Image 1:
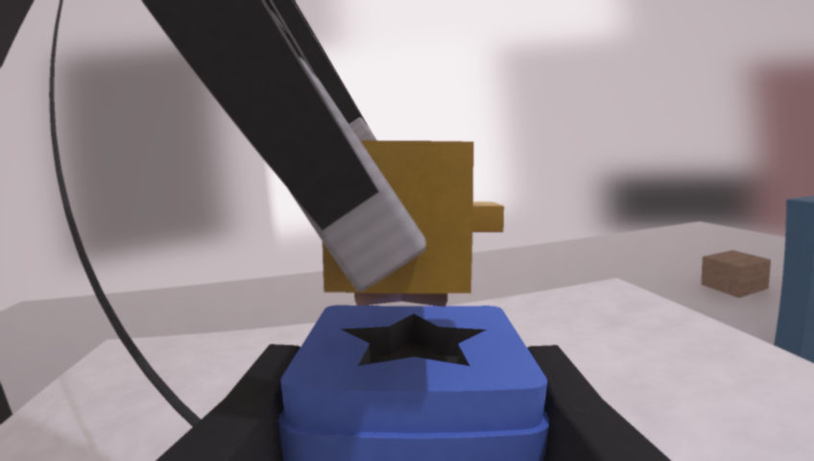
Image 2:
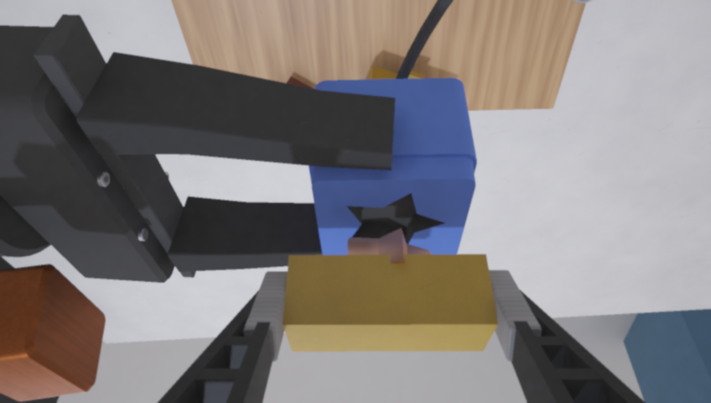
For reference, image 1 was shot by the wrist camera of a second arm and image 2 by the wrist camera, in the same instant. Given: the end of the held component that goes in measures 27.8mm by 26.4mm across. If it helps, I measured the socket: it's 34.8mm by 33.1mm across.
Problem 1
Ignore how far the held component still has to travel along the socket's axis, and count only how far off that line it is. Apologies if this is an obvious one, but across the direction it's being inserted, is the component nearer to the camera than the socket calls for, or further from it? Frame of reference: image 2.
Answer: nearer
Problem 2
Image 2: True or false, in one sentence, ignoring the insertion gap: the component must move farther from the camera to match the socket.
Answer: True, it must move farther from the camera.
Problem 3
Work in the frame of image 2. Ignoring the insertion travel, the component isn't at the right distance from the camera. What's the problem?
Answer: It's too close to the camera.
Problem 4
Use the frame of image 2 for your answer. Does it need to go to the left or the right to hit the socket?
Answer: right
